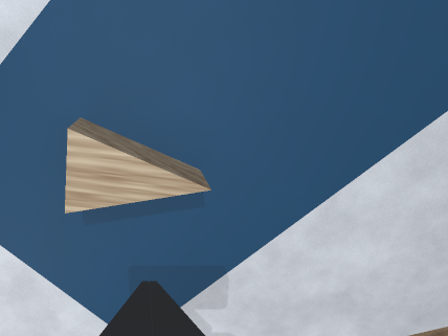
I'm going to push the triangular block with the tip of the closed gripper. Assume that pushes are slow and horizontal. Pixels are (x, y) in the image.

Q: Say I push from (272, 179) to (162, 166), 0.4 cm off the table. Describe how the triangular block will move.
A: It slides along with almost no turn.
